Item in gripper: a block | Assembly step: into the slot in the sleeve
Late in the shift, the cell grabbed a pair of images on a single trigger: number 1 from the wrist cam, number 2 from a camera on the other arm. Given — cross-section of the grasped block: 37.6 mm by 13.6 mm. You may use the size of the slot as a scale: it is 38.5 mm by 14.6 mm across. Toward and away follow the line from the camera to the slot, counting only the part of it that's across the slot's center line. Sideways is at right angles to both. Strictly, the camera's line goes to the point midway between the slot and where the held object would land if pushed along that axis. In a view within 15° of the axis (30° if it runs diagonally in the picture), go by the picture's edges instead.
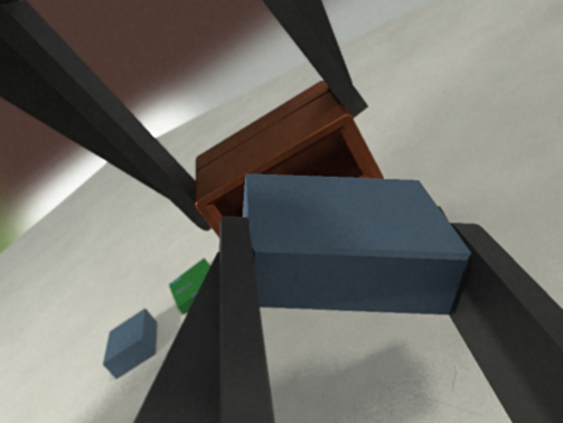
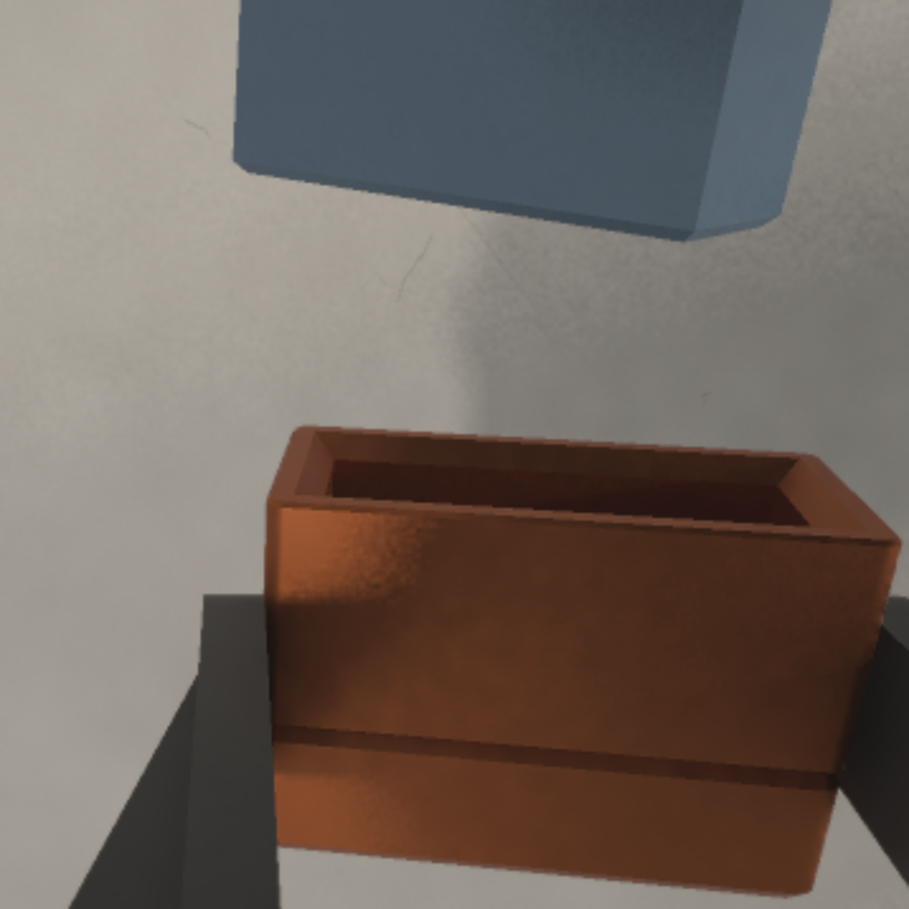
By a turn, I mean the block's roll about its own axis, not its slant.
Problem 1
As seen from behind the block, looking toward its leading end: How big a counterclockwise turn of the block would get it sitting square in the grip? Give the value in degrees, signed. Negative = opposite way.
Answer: 0
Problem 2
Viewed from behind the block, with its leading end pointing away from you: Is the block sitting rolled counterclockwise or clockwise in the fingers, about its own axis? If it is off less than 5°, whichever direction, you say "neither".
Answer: neither
